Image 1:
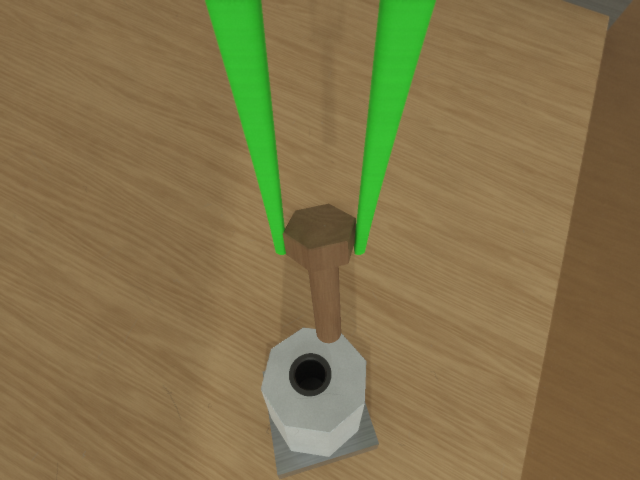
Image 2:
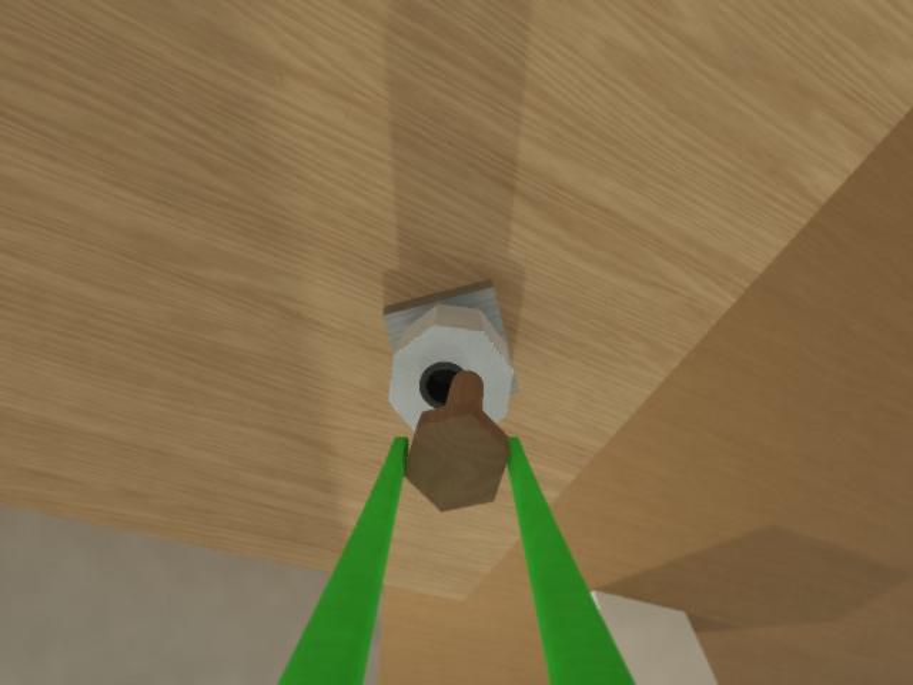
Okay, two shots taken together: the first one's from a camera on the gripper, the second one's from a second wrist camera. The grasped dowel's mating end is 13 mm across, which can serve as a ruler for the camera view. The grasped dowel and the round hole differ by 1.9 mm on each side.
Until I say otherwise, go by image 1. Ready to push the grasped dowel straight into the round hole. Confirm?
Not yet. Tilt the grasped dowel's rear end 3° right and 4° toward the camera, pivoting on its tip. Move the grasped dowel 10.5 mm left and 10.1 mm toward the camera. Then push it straight in.
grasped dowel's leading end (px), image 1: (328, 332)
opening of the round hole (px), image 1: (310, 373)
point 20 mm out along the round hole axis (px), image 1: (308, 357)
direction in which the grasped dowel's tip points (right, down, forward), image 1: [0.07, 0.75, 0.66]
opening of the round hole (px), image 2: (444, 386)
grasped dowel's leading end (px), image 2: (467, 385)
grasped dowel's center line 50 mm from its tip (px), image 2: (460, 433)
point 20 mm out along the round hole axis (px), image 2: (442, 403)
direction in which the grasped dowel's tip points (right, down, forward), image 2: [0.07, -0.20, 0.98]
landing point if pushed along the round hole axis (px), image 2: (466, 365)
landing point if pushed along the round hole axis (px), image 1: (328, 355)
